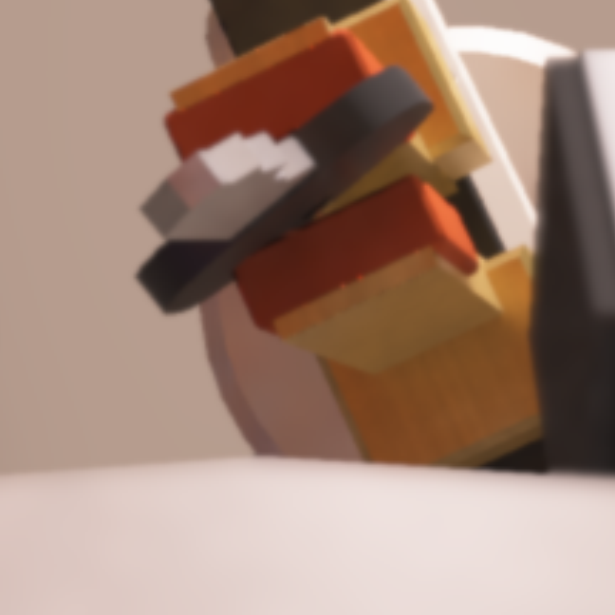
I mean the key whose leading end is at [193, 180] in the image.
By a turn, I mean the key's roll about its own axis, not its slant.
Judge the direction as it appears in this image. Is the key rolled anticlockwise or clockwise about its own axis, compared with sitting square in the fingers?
anticlockwise
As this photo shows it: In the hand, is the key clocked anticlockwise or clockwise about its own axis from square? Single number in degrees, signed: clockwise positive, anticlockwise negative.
-14
